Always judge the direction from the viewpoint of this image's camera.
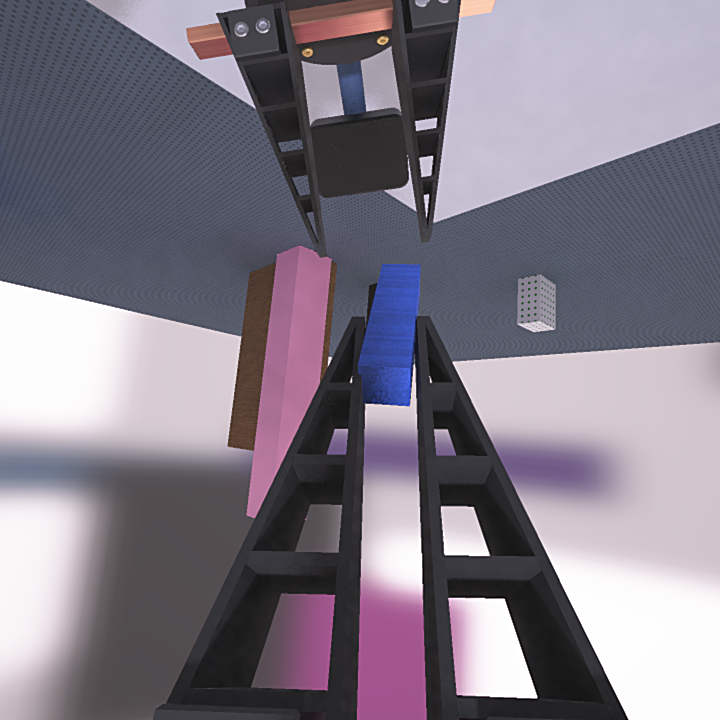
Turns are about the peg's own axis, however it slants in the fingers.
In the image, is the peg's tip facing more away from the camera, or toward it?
Away
